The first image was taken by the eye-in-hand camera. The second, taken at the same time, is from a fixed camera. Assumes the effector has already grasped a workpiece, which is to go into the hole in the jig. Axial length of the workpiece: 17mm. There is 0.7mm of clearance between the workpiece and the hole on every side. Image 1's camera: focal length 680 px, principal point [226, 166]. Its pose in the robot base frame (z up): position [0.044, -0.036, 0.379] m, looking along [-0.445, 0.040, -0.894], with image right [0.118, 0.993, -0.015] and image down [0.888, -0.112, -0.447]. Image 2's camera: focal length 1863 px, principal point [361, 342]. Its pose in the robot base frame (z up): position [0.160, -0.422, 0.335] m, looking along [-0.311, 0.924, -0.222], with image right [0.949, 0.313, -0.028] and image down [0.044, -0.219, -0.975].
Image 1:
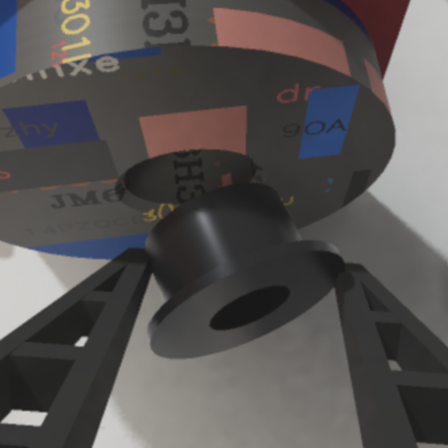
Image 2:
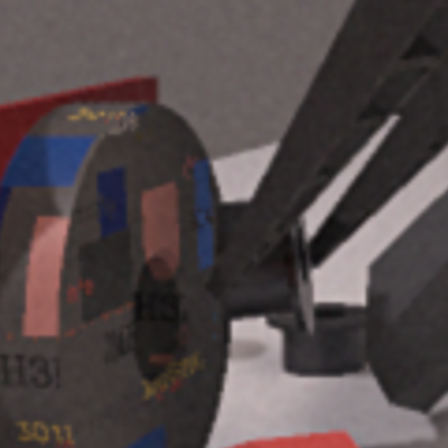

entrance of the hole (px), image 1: [191, 185]
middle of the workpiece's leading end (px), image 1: [213, 226]
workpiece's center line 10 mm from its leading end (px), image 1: [234, 272]
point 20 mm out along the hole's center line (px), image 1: [200, 274]
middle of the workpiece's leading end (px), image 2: [226, 261]
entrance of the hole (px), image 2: [162, 318]
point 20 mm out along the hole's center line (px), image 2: [242, 322]
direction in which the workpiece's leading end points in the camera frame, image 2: [-0.99, 0.11, 0.07]
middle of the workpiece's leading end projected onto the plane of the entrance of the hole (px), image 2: [165, 259]
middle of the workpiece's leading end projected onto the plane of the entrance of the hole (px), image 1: [205, 155]

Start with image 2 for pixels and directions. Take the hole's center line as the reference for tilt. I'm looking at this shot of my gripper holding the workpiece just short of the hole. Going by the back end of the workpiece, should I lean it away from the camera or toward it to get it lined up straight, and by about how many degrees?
Toward the camera, 14°

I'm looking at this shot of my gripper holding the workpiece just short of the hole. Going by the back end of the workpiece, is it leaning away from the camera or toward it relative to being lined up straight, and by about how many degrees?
Away from the camera, 14°

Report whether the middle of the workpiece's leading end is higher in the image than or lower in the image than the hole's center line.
higher

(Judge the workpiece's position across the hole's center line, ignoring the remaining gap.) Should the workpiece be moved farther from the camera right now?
No

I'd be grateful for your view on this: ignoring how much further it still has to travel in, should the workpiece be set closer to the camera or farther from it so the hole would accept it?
closer

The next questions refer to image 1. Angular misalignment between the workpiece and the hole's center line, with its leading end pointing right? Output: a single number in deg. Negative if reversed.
-15

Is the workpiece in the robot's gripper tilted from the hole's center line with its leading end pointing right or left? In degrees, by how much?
15 degrees left

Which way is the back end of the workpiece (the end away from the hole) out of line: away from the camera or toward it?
Toward it
